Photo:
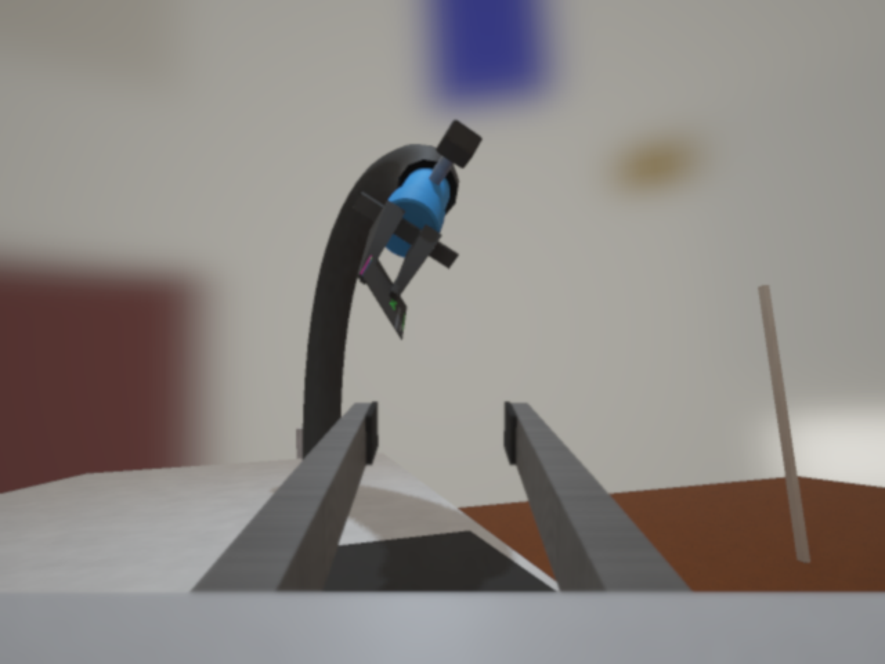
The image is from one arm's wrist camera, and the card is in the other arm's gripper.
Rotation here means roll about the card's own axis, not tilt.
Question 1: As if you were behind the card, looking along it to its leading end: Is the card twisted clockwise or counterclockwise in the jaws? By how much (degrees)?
28° counterclockwise

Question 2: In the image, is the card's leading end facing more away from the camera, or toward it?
Toward
